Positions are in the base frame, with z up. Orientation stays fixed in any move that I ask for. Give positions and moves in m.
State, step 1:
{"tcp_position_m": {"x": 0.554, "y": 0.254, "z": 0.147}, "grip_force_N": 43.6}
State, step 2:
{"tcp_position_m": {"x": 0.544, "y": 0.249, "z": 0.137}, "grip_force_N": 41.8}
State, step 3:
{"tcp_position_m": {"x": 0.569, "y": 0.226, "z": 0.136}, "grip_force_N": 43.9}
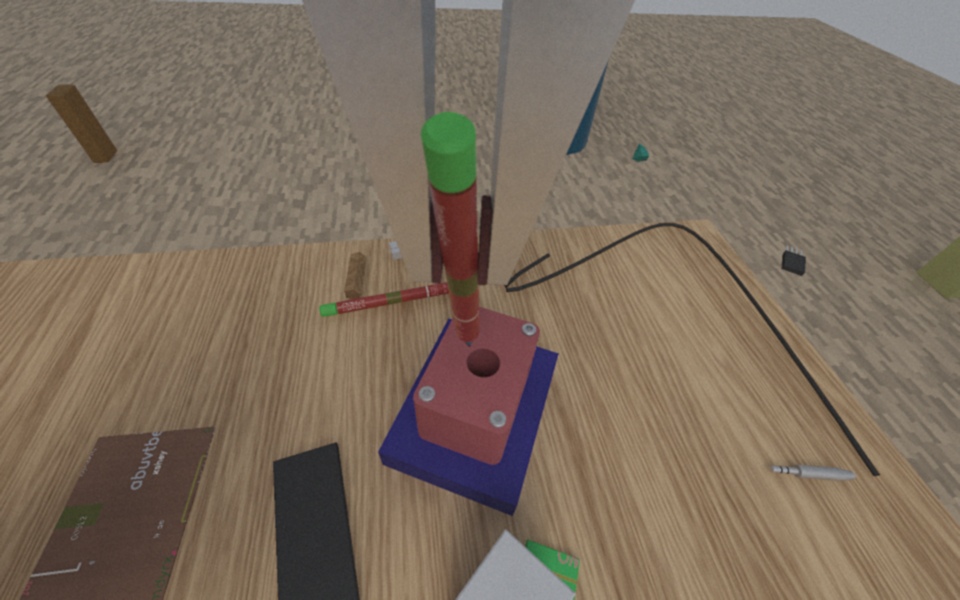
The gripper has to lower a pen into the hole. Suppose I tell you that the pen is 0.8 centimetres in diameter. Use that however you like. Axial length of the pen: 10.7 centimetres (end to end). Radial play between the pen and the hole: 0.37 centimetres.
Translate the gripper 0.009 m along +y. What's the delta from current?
{"x": 0.000, "y": 0.009, "z": 0.000}
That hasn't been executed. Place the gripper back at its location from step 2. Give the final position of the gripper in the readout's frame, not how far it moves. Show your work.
Now at {"x": 0.569, "y": 0.226, "z": 0.136}
Move by {"x": -0.025, "y": 0.023, "z": 0.001}
x: 0.569 - 0.025 = 0.544
y: 0.226 + 0.023 = 0.249
z: 0.136 + 0.001 = 0.137
Answer: {"x": 0.544, "y": 0.249, "z": 0.137}
